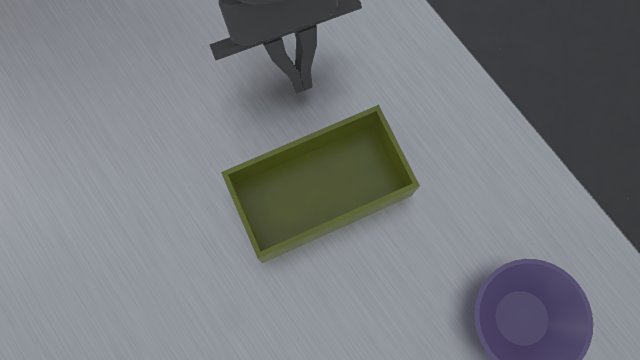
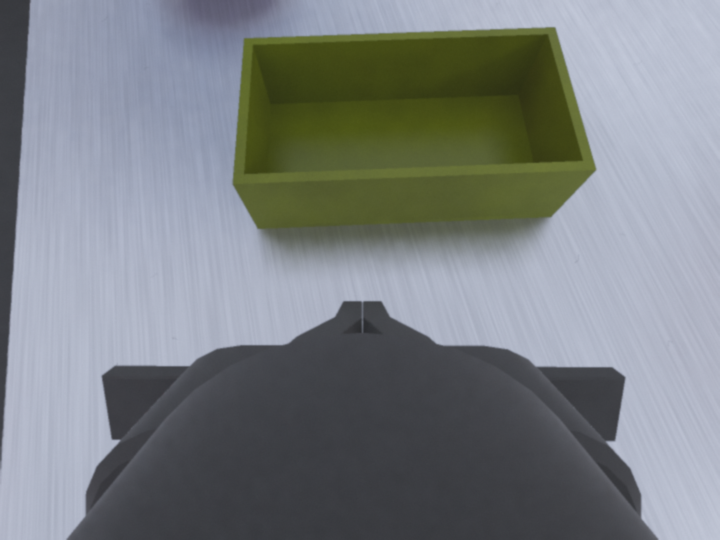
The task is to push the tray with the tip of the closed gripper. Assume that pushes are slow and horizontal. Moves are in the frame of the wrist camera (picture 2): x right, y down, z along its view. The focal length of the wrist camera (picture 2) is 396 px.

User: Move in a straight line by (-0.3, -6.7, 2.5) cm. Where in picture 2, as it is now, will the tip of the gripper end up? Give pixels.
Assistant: (354, 159)

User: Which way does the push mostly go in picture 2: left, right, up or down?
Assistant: up

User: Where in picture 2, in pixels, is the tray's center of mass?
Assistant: (401, 138)

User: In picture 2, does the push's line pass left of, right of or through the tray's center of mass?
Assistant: Left of it

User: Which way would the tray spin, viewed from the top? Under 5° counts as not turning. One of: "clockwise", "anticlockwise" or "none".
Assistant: clockwise

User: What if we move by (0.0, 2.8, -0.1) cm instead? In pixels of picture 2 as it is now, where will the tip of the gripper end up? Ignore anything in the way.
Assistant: (362, 397)

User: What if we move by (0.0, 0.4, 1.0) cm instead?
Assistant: (362, 327)

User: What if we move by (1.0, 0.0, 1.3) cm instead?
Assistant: (386, 316)
